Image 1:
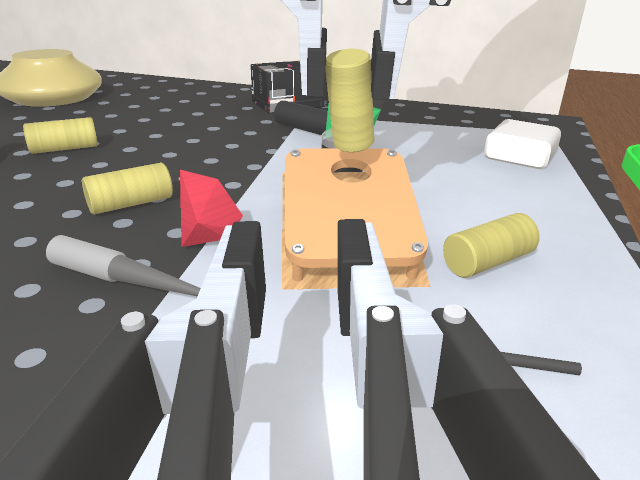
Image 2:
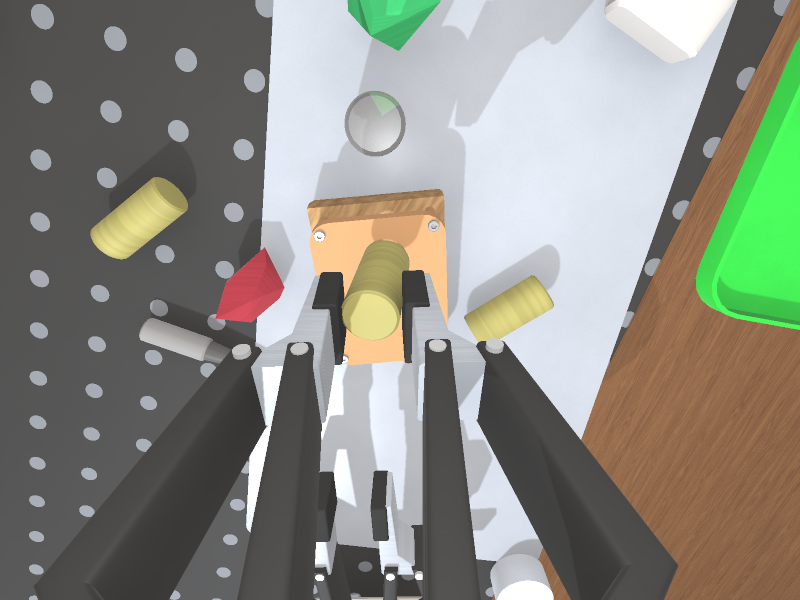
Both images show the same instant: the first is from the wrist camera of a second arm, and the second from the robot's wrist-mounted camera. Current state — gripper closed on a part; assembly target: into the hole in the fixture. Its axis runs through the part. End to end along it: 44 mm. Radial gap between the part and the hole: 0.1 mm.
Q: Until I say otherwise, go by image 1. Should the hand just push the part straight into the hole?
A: Not yet. Swing the part's rear end 8° right, pivoting on its tip. Shift the part 0.006 m toward the camera. Then guide it straight in.
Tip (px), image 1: (353, 142)
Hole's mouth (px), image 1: (351, 170)
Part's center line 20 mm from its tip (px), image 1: (351, 105)
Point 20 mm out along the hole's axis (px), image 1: (354, 136)
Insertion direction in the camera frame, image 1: [-0.04, 0.74, 0.68]
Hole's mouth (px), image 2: (385, 259)
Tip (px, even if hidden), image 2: (386, 261)
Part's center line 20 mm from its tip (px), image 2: (379, 283)
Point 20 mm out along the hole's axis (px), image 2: (385, 281)
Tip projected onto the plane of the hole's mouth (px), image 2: (385, 248)
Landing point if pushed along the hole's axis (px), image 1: (352, 164)
